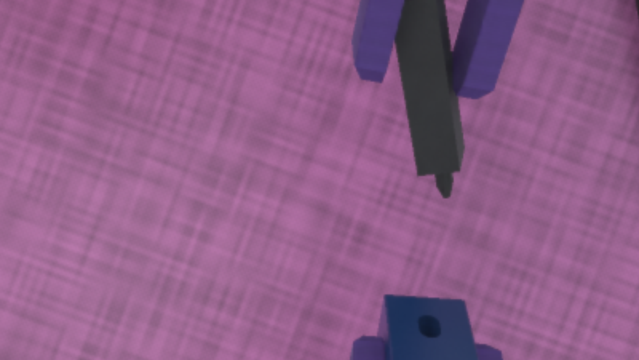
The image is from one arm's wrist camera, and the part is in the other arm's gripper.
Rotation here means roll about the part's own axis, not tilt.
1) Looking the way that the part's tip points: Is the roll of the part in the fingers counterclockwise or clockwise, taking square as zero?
Clockwise
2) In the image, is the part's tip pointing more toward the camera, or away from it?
Away
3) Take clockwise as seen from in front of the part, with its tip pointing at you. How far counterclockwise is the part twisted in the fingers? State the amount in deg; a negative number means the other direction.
+15.3
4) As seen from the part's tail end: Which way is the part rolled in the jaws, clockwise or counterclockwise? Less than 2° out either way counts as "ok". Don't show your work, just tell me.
Clockwise
